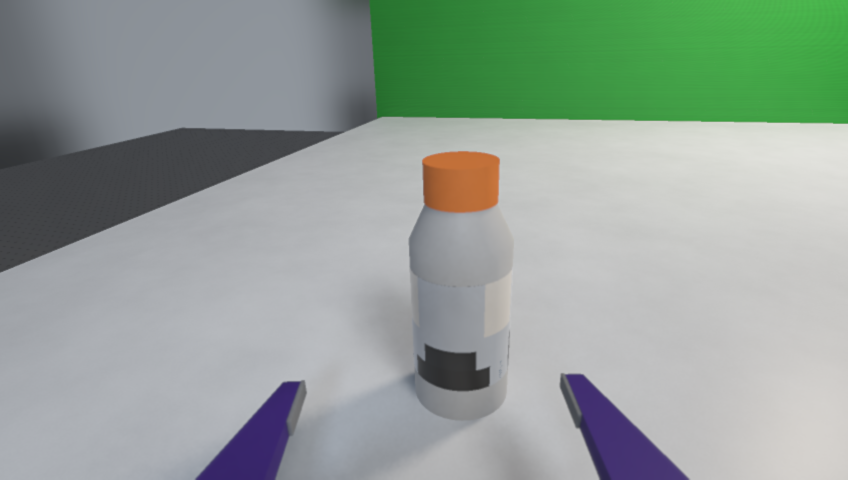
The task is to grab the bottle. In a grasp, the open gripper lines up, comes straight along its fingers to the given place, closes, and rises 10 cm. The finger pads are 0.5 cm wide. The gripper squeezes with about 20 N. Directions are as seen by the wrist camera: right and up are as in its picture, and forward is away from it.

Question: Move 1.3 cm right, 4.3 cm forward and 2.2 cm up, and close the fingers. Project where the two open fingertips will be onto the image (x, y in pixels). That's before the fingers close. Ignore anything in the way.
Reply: (364, 297) and (560, 292)

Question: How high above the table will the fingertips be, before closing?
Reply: 4.9 cm

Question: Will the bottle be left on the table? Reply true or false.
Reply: false
